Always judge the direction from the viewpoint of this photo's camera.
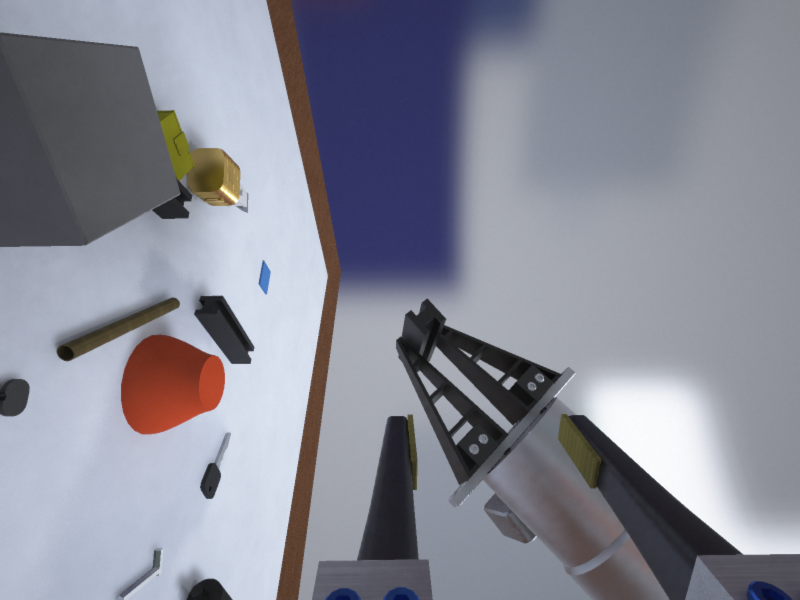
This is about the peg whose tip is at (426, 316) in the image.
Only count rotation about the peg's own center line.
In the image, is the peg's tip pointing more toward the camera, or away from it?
toward
